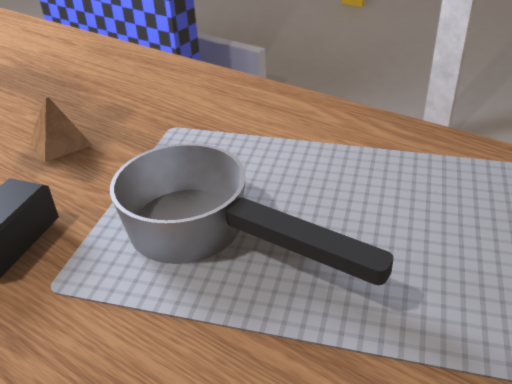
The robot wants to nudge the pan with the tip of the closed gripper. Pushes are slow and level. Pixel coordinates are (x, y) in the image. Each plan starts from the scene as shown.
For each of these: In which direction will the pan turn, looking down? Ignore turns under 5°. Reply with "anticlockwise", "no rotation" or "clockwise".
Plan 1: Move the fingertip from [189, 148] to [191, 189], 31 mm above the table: no rotation
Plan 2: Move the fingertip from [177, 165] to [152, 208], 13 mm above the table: anticlockwise
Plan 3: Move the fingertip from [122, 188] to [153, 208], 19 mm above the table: anticlockwise
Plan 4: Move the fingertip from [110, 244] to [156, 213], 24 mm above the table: clockwise
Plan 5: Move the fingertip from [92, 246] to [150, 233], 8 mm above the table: no rotation
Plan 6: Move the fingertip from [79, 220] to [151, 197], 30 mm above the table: clockwise
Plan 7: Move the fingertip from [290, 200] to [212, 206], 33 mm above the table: clockwise
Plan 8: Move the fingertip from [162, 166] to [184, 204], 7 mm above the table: no rotation
